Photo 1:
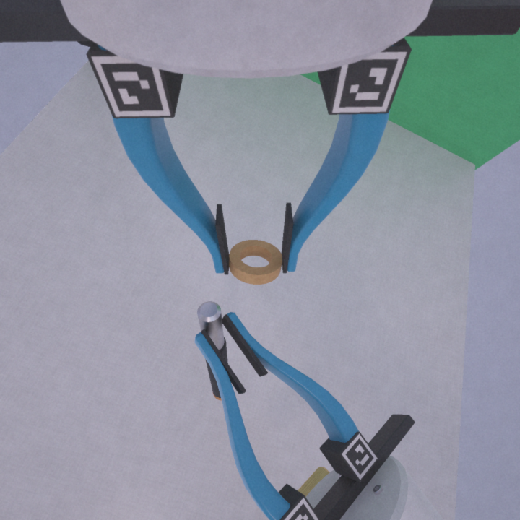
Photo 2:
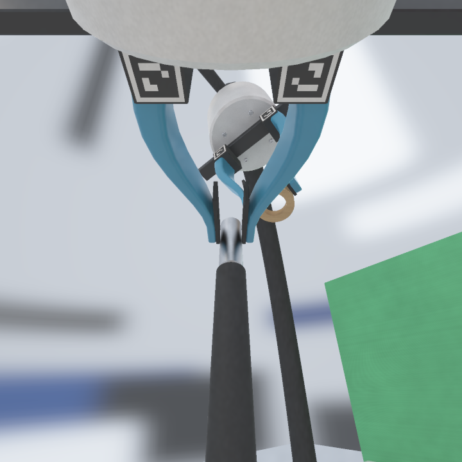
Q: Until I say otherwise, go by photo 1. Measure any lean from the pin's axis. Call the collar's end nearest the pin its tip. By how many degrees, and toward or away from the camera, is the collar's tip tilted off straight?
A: 8 degrees, toward the camera.
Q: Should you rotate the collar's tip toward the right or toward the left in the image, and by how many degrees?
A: Toward the right, 4°
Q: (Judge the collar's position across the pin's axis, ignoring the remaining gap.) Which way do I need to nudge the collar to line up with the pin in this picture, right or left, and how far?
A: Left, 27.5 mm
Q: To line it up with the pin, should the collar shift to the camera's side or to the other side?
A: the camera's side
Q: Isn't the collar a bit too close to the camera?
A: No
